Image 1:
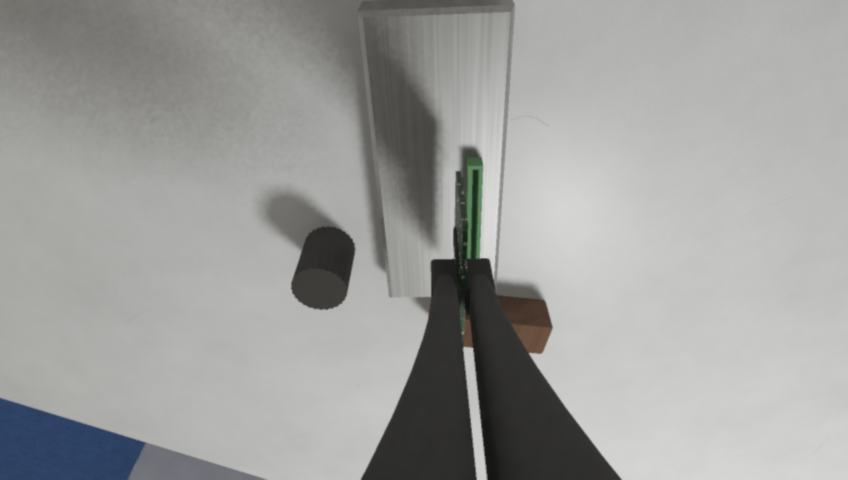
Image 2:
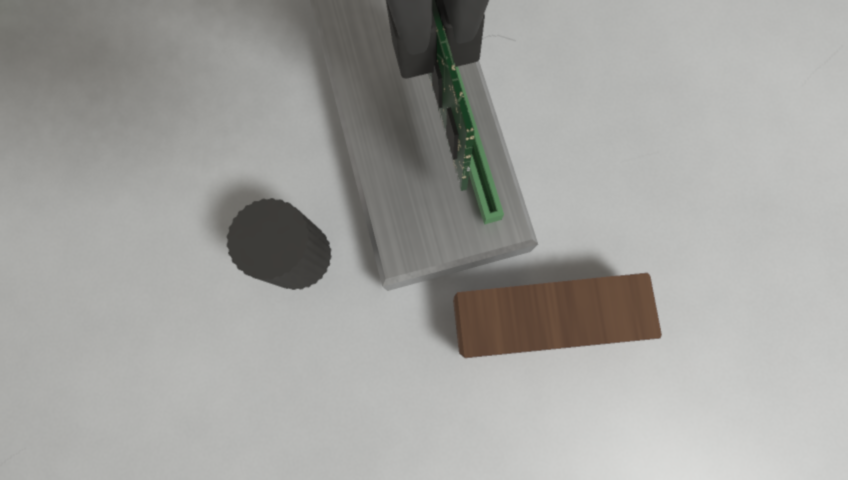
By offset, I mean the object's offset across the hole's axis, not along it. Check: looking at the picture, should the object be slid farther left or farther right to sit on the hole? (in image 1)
Farther right

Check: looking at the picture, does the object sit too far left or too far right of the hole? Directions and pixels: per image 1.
Too far left

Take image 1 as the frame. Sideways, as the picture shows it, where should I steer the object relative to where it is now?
Further right

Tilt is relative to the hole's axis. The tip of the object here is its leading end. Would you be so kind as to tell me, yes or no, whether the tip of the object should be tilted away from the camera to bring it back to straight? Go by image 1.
No

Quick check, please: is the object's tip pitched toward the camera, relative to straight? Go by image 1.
No

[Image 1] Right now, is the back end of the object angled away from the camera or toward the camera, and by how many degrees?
Toward the camera, 2.9 degrees

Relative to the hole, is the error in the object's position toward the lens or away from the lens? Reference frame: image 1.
Toward the lens
